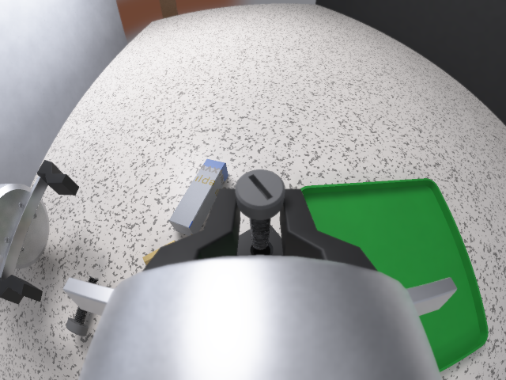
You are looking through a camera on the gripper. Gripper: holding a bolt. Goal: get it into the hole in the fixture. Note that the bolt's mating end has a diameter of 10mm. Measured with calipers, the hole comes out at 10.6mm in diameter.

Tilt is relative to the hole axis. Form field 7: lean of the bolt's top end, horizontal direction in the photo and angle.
Right, 1.7°

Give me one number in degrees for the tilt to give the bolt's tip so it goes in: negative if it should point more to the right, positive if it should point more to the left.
-1.7°

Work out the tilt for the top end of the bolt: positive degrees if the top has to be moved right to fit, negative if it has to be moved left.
-1.7°
